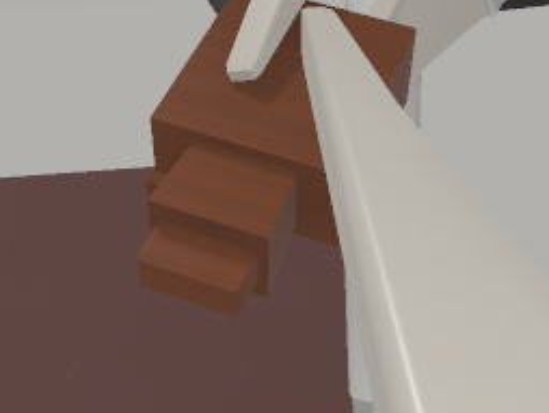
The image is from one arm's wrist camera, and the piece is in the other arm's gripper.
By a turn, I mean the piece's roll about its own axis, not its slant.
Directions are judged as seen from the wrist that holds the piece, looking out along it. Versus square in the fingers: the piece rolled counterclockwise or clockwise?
Counterclockwise
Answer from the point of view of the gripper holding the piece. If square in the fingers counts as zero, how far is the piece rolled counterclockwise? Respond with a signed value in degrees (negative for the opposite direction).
+25
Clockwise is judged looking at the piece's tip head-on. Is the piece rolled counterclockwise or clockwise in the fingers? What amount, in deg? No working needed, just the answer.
25° clockwise
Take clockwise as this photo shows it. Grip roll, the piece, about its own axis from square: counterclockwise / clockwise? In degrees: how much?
25° clockwise
